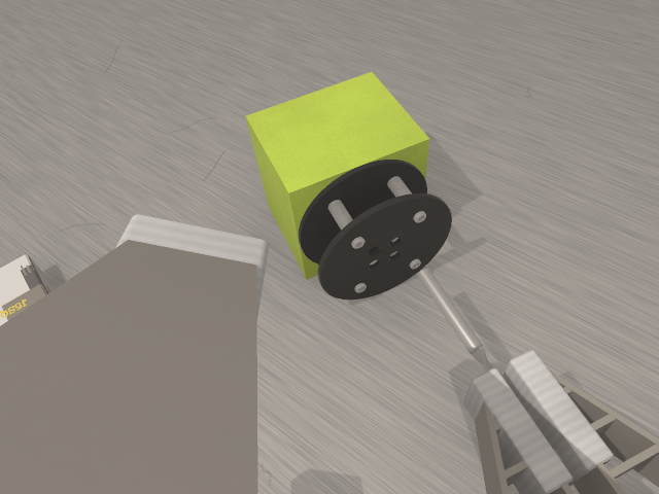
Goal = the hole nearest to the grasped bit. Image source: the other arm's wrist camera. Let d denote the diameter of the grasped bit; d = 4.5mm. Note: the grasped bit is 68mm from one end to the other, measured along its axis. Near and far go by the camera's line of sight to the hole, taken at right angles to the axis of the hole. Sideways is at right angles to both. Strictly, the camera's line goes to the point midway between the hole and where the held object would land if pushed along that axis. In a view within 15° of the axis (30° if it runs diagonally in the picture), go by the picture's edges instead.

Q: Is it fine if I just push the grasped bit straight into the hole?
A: Not yet. Move the grasped bit 1.8 mm left. Then guide it straight in.
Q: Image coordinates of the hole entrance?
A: (395, 242)
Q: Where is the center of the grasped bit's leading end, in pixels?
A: (422, 271)
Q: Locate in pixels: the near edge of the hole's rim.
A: (393, 239)
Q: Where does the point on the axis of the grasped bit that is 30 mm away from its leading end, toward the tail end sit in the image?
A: (475, 348)
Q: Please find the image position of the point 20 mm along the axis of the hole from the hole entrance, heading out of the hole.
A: (426, 287)
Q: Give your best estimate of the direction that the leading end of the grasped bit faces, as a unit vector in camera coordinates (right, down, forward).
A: [-0.41, -0.72, 0.56]
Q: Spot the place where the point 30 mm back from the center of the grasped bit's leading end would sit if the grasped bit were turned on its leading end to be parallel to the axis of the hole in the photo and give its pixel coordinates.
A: (475, 348)
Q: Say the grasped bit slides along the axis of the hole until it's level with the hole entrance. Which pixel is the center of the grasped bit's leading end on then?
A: (400, 239)
